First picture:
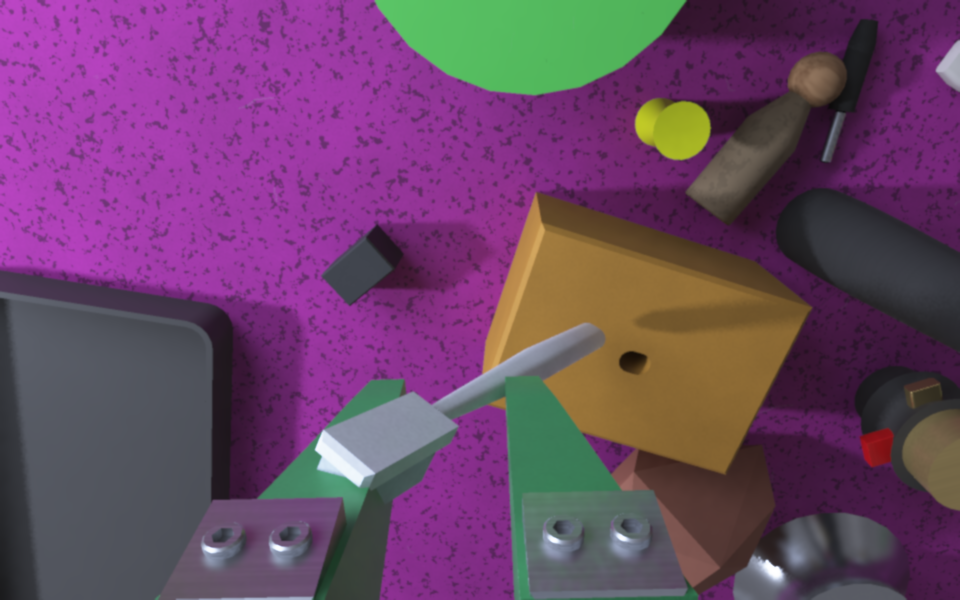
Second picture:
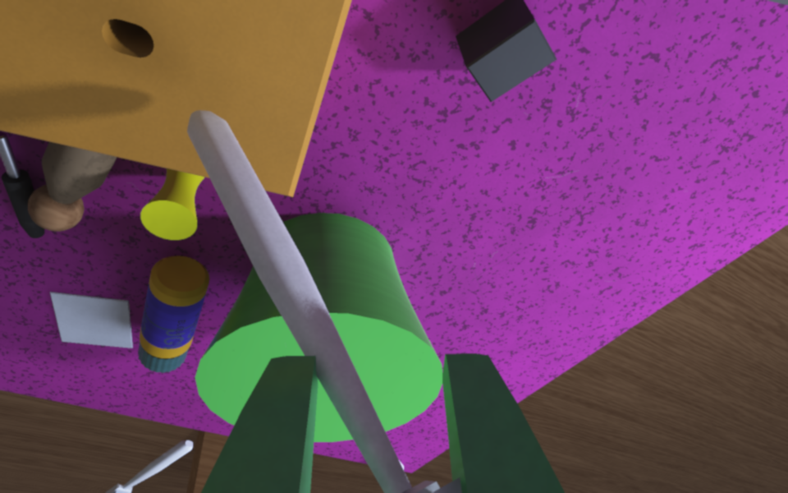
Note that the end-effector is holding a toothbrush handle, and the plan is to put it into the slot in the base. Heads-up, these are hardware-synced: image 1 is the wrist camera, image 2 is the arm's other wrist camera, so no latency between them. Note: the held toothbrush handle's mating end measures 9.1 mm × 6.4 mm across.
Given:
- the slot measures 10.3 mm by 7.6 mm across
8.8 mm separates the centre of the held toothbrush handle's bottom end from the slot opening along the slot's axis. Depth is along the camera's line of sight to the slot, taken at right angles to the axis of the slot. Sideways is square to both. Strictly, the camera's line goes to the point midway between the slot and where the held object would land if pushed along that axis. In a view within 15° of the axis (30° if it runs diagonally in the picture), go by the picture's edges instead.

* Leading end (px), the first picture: [595, 333]
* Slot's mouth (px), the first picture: [634, 362]
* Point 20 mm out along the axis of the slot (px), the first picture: [646, 391]
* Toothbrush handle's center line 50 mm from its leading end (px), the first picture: [525, 369]
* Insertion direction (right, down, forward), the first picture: [0.04, -0.35, 0.94]
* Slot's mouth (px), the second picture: [128, 38]
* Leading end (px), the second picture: [202, 117]
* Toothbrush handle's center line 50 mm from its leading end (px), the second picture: [293, 290]
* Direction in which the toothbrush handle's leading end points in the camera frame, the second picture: [-0.50, -0.74, 0.45]
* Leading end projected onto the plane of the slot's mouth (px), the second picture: [208, 97]
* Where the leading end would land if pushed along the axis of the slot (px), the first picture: [592, 322]
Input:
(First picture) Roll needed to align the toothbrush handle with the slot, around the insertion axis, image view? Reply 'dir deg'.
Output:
ccw 7
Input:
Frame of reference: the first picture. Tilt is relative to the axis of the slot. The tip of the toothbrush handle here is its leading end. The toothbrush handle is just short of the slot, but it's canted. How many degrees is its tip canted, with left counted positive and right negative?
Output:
-20°
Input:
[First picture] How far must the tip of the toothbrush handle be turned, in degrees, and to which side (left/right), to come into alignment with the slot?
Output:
20 degrees, left
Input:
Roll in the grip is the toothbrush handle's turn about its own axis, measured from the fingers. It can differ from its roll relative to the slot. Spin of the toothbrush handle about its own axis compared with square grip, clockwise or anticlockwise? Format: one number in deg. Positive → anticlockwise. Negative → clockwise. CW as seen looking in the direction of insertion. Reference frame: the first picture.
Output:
-29
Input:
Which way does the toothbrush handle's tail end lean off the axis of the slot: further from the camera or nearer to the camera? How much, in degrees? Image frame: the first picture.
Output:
Nearer, 20 degrees
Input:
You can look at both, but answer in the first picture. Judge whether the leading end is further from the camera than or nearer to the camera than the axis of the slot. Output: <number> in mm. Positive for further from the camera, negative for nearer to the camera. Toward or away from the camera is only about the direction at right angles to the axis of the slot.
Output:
-18
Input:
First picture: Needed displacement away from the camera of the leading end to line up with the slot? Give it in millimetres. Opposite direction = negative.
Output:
+18
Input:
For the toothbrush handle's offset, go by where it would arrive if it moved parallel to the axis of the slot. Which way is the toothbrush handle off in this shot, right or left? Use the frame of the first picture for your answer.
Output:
It's off to the left.
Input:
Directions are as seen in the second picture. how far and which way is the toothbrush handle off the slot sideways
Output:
19 mm right
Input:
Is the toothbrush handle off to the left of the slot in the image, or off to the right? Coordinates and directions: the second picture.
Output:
It's off to the right.
